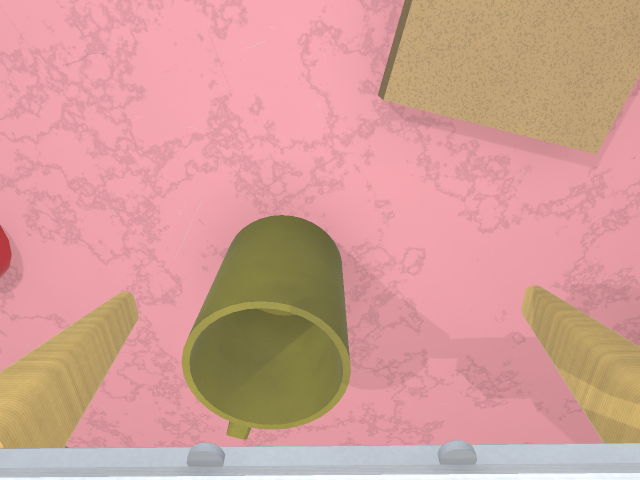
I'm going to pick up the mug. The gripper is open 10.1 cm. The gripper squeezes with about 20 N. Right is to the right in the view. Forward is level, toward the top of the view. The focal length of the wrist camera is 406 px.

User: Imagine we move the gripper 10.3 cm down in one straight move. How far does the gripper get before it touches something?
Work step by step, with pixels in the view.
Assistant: Path of the gripper's tip: [328, 302] to [326, 180]
Height above the table: 14.8 cm to 4.5 cm
Nothing is in the way.
Answer: All the way

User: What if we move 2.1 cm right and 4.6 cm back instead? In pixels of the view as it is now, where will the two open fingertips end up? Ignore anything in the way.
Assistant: [232, 428] and [558, 425]

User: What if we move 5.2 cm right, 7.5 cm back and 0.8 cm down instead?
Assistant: [329, 464] and [611, 462]

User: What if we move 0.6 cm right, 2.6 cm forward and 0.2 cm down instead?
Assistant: [142, 208] and [569, 200]

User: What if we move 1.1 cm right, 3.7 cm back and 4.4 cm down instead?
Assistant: [227, 317] and [482, 313]
